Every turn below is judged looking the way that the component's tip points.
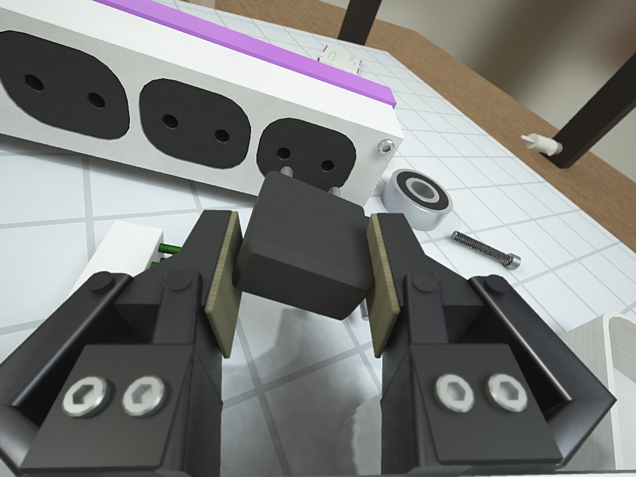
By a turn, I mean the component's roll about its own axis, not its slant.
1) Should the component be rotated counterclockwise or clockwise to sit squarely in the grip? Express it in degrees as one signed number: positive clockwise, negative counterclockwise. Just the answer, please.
-22

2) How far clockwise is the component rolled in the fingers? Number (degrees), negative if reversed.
22
